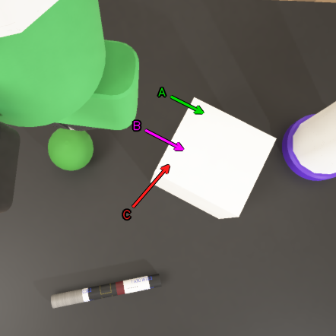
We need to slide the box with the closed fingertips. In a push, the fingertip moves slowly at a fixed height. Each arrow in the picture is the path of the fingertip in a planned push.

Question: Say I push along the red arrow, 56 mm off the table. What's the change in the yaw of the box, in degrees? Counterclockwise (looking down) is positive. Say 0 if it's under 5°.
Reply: -13
